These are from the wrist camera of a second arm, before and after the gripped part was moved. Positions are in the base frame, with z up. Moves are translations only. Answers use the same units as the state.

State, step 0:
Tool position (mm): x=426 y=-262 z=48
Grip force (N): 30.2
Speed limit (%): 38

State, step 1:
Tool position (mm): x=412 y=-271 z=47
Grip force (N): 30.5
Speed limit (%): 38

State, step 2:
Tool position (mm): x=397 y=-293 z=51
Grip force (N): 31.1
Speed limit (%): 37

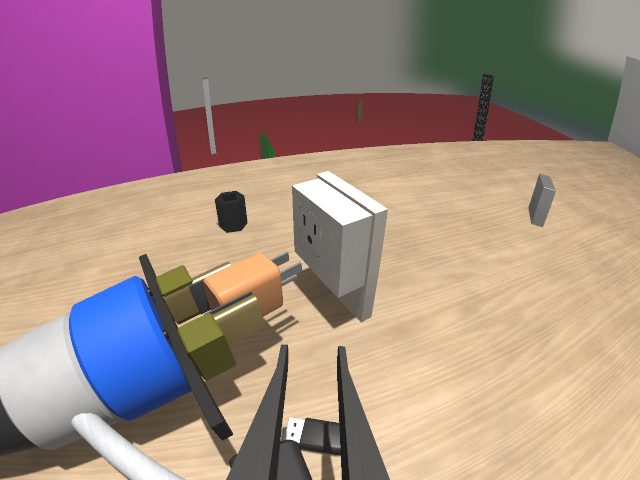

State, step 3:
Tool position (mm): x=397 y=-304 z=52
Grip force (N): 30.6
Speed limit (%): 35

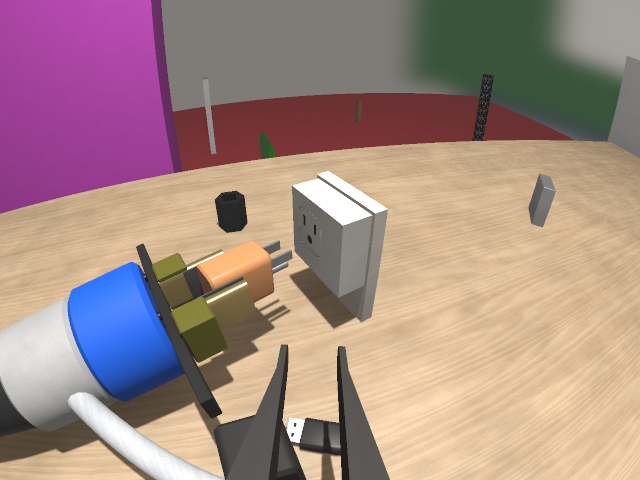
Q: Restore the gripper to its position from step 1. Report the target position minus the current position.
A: x=15 y=33 z=-5
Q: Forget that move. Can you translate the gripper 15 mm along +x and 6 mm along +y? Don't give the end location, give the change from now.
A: x=15 y=6 z=0
